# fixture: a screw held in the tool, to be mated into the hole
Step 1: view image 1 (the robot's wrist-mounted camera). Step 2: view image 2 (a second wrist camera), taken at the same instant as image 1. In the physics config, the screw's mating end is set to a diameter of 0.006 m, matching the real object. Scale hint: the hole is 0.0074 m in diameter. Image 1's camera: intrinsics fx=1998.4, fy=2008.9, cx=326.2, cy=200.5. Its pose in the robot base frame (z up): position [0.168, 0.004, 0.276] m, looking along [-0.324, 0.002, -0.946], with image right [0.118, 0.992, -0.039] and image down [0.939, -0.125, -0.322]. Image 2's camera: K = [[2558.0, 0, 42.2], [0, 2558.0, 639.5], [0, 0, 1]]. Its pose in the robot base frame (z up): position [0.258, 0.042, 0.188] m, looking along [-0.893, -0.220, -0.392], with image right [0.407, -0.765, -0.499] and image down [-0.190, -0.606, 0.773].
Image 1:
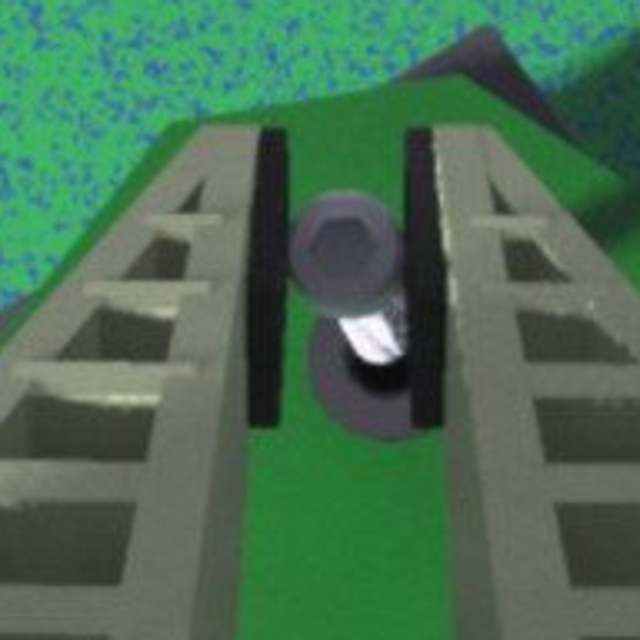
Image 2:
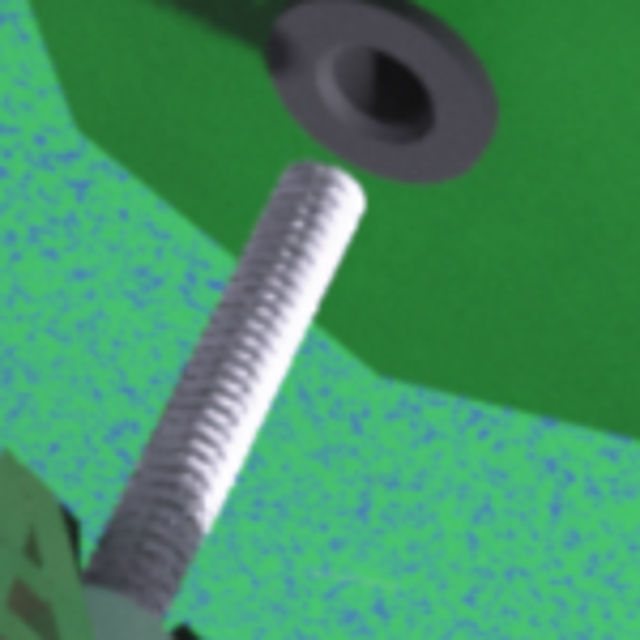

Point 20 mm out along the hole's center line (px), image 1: (387, 300)
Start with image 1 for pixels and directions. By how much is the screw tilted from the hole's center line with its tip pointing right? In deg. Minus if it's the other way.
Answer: +3
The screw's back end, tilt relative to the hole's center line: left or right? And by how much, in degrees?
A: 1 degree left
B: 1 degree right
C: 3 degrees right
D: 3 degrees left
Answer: D
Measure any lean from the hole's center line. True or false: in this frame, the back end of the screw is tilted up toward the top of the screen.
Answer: False
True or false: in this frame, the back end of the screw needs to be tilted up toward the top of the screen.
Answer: True
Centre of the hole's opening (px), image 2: (375, 94)
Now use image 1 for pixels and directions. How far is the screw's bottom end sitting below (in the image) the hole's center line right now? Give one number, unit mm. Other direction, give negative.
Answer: 0
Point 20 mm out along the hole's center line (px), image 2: (237, 306)
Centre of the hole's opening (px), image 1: (389, 355)
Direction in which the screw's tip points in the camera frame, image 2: [0.40, -0.79, 0.47]
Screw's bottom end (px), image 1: (381, 331)
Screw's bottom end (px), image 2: (322, 190)
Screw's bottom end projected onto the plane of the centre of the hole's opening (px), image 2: (379, 101)
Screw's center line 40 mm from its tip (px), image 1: (346, 255)
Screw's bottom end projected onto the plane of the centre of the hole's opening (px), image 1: (382, 354)
